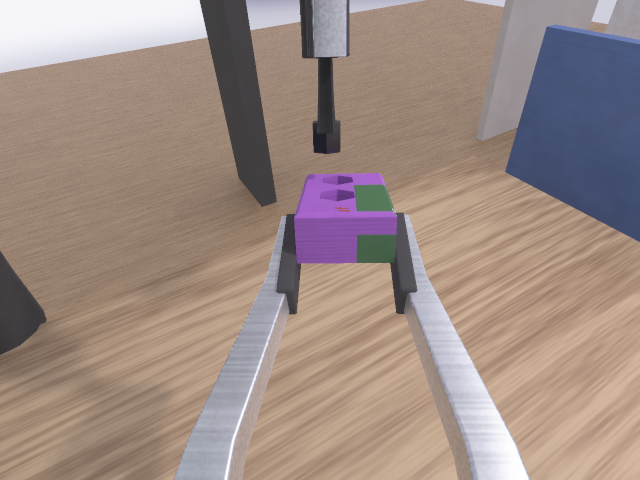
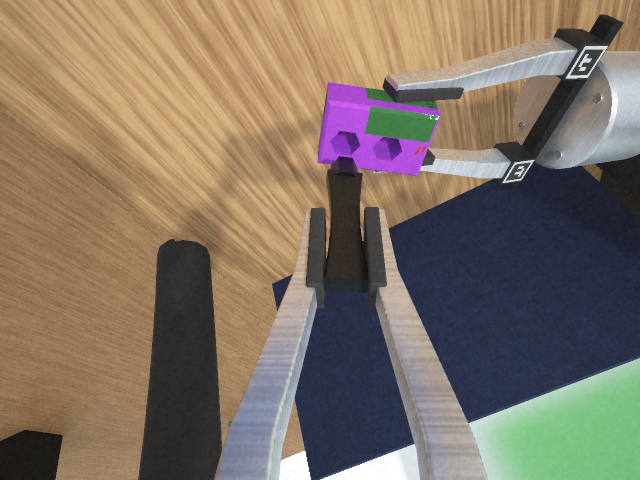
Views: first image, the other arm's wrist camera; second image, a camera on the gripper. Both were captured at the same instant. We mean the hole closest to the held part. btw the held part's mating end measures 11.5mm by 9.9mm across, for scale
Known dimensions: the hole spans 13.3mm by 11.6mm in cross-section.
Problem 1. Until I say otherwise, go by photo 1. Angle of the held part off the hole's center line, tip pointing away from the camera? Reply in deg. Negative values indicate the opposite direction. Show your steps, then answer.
If it were straight, the held part would be seen about 78° from end-on
It's seen about 78° from end-on
Its tail end leans 78 - 78 = 0°
Final answer: 0
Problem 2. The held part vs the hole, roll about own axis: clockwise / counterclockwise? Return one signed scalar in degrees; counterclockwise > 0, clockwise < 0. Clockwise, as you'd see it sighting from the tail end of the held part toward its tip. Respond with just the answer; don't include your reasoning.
1
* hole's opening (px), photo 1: (337, 179)
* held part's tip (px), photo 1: (327, 151)
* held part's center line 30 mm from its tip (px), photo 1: (325, 63)
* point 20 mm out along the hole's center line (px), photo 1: (336, 126)
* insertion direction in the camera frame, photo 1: [0.03, 0.92, 0.40]
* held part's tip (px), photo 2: (343, 166)
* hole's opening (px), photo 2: (345, 143)
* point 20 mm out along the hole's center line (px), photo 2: (346, 172)
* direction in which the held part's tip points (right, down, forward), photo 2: [0.02, -0.72, 0.69]
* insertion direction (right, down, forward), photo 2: [0.02, -0.72, 0.69]
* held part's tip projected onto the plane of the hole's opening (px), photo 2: (343, 150)
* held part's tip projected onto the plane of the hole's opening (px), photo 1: (327, 180)
